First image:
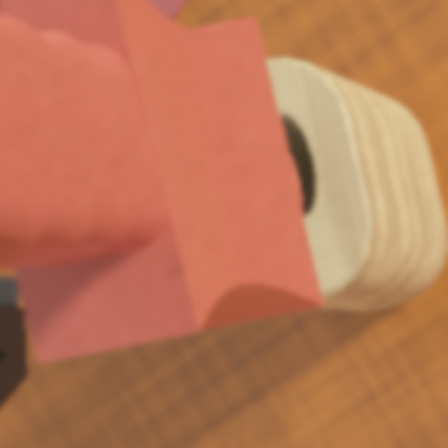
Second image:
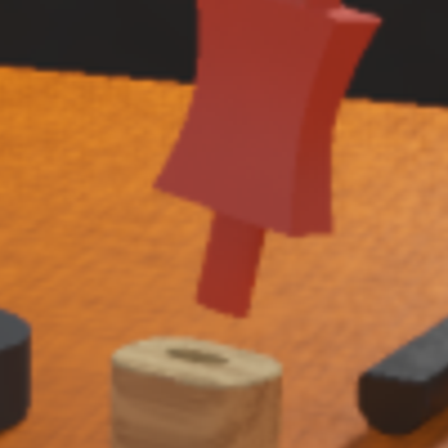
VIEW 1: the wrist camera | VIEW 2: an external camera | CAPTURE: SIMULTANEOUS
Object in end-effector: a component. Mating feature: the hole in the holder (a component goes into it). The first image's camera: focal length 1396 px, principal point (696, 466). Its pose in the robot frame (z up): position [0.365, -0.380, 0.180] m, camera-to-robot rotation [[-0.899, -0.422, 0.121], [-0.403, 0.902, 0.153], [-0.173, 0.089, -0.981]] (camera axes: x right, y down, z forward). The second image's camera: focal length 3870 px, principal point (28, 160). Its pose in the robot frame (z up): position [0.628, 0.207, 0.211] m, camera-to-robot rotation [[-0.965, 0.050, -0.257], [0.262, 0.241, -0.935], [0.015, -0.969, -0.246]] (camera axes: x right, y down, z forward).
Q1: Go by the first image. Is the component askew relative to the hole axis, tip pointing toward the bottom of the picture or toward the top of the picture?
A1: Up

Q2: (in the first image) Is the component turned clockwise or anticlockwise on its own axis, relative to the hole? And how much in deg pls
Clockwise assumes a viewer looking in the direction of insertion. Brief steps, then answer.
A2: Across its tip, its midline runs from (269, 136) to (290, 225)
Matched to the hole, that would run from (268, 137) to (292, 225)
So it's rolled about 2° clockwise
Final answer: 2° clockwise

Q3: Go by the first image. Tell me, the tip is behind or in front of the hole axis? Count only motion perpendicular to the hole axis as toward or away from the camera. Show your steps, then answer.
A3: The first image: tip at (280, 181), hole at (290, 166)
The second image: tip at (220, 310), hole at (196, 356)
Let g be the gap along the axis, d the offset away from the first image's camera, and s the offset downward in the first image
s ≈ 1.9 mm
In the first image it looks 0.7 mm out along the axis: 0.45 g + 0.89 d - 0.01 s = 0.7
In the second image it looks 7.6 mm out along the axis: 0.96 g - 0.14 d - 0.26 s = 7.6
Solving: g = 8.0 mm, d = -3.2 mm
Final answer: In front

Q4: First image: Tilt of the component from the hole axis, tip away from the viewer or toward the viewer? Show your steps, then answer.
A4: If it were straight, the component would be seen about 27° from end-on
It's seen about 17° from end-on
Its rear end leans 27 - 17 = 10° toward the viewer, so its tip points away from the viewer
Final answer: Away
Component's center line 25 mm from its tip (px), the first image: (200, 172)
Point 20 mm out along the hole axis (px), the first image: (200, 142)
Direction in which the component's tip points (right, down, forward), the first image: [0.00, -0.17, 0.99]
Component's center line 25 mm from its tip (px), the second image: (252, 161)
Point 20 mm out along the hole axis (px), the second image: (199, 237)
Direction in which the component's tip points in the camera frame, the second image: [-0.19, 0.96, 0.19]
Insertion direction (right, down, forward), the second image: [-0.02, 0.97, 0.25]
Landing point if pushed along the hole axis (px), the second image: (219, 357)
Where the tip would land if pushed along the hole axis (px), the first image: (312, 189)

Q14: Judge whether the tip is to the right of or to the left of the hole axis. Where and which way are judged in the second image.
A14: Right

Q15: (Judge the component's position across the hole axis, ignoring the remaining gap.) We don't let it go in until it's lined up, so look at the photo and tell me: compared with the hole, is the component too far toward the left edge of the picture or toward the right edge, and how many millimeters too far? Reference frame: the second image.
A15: Toward the right edge, 3.8 mm
